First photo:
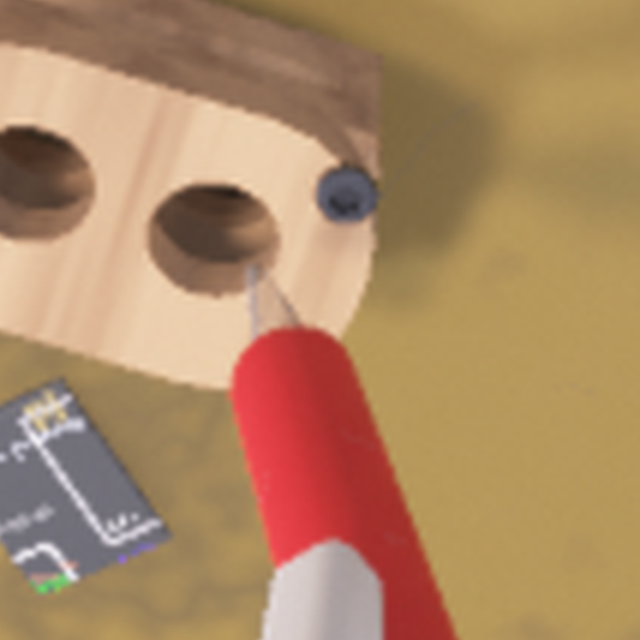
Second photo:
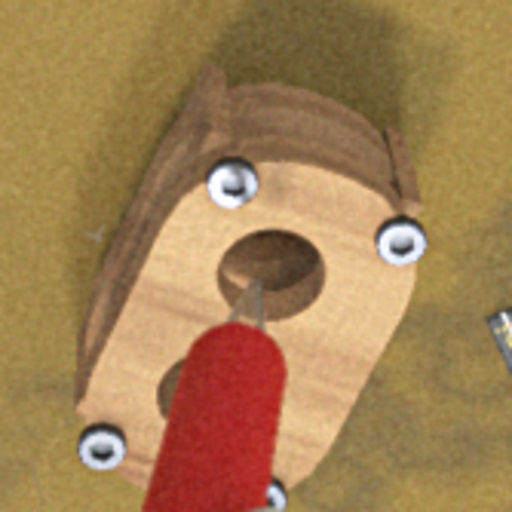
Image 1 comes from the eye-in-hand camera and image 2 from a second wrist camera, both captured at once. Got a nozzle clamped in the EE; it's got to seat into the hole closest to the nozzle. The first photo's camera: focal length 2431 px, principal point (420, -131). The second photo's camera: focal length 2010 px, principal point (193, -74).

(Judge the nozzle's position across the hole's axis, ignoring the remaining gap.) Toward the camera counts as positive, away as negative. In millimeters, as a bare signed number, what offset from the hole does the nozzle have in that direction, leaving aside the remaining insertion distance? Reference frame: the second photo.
6

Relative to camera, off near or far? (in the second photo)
Near

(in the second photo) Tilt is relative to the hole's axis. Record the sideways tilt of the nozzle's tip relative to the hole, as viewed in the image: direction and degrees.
Right, 7°

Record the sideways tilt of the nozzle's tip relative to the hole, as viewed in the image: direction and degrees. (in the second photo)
Right, 7°

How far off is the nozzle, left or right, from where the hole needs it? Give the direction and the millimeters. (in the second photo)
2 mm left

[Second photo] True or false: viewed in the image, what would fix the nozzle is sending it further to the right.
True

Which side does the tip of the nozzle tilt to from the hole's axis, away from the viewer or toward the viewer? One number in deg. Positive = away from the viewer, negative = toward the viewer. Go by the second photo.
14
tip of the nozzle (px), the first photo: (256, 269)
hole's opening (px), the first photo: (213, 240)
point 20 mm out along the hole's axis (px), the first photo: (193, 346)
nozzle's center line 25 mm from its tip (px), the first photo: (289, 373)
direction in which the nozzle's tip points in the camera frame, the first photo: [-0.19, -0.23, 0.95]
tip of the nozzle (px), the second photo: (255, 284)
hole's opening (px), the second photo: (271, 275)
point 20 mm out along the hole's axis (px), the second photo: (282, 366)
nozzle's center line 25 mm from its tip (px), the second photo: (237, 363)
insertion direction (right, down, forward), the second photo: [-0.03, -0.40, 0.91]
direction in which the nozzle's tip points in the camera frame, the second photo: [0.11, -0.19, 0.98]
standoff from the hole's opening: 1.1 cm
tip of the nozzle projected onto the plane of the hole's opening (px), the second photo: (250, 237)
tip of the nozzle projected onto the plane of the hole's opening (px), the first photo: (265, 214)

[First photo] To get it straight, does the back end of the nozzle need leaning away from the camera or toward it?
Away from the camera

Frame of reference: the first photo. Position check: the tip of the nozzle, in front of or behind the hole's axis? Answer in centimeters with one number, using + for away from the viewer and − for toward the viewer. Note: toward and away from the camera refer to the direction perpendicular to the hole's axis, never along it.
-0.4

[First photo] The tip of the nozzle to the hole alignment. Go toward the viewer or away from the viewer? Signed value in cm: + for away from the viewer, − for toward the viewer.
0.4
